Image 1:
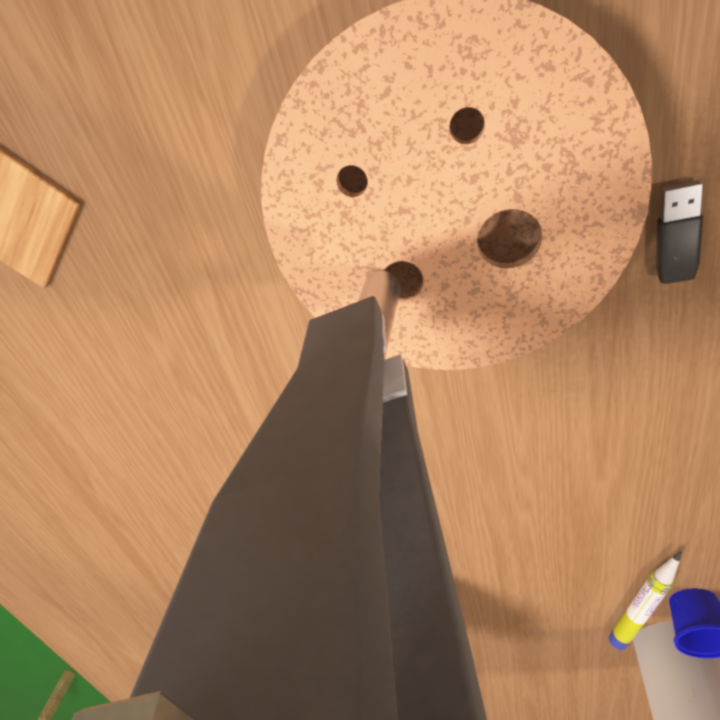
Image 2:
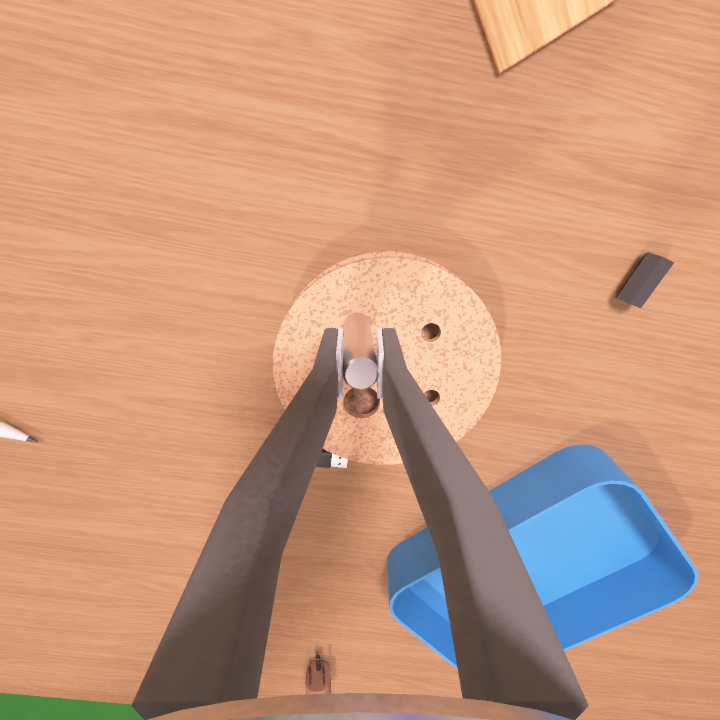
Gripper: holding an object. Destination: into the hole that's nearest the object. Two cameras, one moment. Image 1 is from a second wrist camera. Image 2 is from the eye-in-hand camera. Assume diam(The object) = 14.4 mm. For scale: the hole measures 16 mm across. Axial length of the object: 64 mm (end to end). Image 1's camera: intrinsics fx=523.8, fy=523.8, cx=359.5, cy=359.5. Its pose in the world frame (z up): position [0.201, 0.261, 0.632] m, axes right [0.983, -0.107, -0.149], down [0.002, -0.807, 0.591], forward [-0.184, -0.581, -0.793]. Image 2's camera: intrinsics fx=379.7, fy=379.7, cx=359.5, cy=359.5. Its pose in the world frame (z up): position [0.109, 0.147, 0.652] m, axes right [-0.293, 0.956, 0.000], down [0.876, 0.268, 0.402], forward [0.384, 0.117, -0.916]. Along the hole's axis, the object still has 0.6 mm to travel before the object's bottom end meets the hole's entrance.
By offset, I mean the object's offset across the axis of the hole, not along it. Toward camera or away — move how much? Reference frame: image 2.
8.0 mm away from the camera.
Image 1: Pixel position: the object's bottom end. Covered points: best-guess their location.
[382, 286]
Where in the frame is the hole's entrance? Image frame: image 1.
[402, 280]
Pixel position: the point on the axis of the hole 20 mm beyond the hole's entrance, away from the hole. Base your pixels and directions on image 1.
[397, 307]
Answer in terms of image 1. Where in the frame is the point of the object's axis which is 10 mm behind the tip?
[379, 298]
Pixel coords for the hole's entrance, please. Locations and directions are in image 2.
[356, 337]
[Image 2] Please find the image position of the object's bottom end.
[356, 324]
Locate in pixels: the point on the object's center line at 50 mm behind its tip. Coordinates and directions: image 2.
[359, 360]
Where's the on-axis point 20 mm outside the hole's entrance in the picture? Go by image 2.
[356, 351]
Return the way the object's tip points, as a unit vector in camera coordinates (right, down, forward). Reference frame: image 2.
[-0.03, -0.40, 0.92]
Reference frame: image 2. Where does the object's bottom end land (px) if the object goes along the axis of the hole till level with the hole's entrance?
[356, 324]
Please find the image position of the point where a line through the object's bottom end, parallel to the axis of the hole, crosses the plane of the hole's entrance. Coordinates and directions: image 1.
[382, 285]
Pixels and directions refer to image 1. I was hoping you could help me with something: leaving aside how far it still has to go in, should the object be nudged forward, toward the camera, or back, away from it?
forward
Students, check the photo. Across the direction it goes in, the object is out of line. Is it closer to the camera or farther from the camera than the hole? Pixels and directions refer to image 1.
Farther
